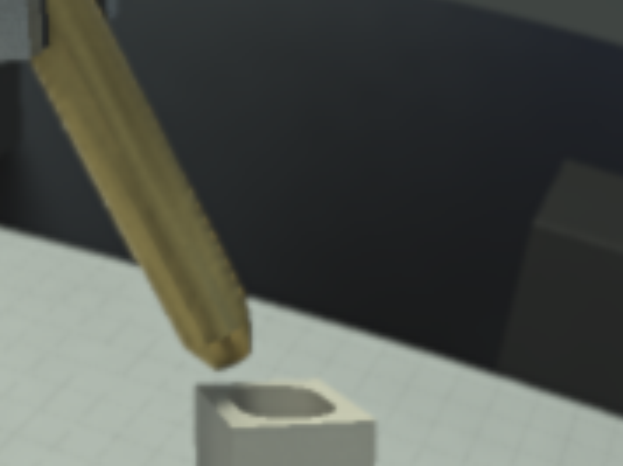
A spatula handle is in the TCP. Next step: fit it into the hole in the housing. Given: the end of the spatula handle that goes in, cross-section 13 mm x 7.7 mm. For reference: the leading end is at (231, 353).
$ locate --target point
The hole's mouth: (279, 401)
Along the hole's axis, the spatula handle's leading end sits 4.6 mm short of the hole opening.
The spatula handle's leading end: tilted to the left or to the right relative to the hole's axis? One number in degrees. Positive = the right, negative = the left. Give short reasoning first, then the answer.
Leading end at (231, 353)
30 mm back along its center line: (97, 95)
If it were straight, that would be at (232, 62)
The difference has a component of 130.8 px to the left
At about 10.2 px/mm, that's 130.8 / 10.2 = 12.8 mm
Its tail end leans asin(12.8 / 30) = 25° that way, so its leading end points to the right
Final answer: +25
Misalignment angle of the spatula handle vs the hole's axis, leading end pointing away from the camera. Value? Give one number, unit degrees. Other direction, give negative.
+11
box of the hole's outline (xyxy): [225, 385, 337, 418]
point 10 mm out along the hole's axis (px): (280, 305)
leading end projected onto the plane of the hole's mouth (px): (231, 397)
